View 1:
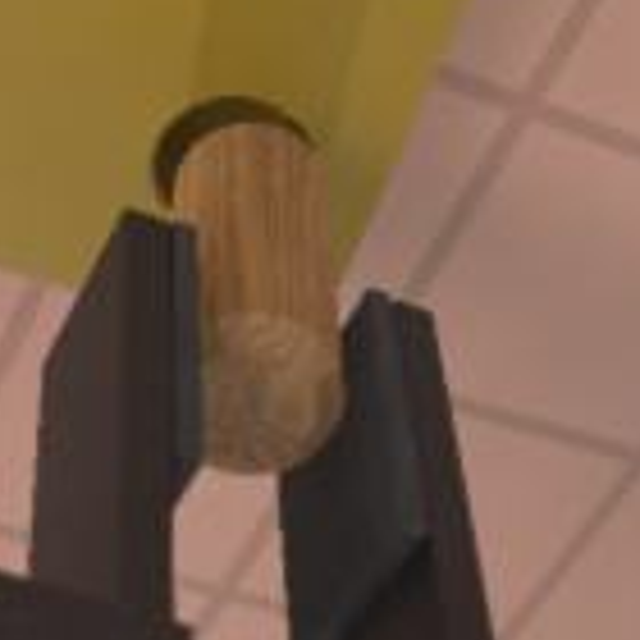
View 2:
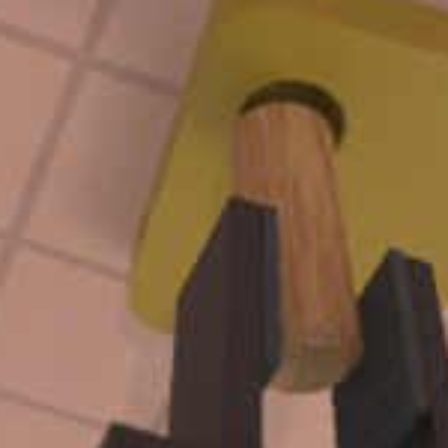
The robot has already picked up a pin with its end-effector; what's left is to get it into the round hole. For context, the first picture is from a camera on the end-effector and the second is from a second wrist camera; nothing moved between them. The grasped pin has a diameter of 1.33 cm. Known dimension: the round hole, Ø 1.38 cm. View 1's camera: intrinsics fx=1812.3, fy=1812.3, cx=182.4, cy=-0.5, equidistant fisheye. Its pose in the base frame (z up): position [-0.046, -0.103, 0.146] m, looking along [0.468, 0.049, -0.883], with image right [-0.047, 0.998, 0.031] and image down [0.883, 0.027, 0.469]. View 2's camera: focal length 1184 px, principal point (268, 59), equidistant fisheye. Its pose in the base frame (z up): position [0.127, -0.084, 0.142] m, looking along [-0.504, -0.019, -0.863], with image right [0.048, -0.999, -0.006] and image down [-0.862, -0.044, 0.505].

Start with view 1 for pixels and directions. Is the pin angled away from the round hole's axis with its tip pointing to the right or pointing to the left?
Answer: Right

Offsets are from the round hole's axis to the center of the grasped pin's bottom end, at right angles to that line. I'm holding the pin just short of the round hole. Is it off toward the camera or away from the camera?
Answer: It's off away from the camera.

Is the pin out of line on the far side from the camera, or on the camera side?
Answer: On the far side from the camera, 1 mm.

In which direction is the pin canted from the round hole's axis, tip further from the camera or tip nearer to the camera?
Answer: Further

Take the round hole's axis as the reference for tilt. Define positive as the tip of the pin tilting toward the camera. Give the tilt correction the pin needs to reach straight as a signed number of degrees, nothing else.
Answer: 10
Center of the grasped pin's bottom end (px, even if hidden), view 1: (251, 185)
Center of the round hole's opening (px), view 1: (232, 167)
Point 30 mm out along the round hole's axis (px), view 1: (253, 387)
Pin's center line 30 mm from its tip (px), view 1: (249, 354)
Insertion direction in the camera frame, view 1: [-0.03, -0.47, 0.88]
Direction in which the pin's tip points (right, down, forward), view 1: [0.04, -0.32, 0.95]
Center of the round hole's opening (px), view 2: (291, 127)
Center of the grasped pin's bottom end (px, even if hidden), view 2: (279, 131)
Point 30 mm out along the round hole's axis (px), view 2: (294, 276)
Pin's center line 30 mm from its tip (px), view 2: (298, 313)
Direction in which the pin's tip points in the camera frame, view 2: [-0.06, -0.64, 0.77]
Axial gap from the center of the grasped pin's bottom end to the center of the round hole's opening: 2 mm
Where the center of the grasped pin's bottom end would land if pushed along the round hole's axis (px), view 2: (279, 123)
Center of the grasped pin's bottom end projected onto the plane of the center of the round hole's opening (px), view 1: (250, 173)

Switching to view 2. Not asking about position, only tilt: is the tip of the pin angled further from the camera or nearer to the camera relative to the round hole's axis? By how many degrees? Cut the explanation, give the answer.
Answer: Nearer, 10°

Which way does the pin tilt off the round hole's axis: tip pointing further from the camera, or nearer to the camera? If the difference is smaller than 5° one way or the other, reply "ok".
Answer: Nearer

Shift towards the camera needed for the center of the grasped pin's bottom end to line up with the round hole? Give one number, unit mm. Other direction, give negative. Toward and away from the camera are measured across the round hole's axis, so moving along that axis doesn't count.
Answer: -1
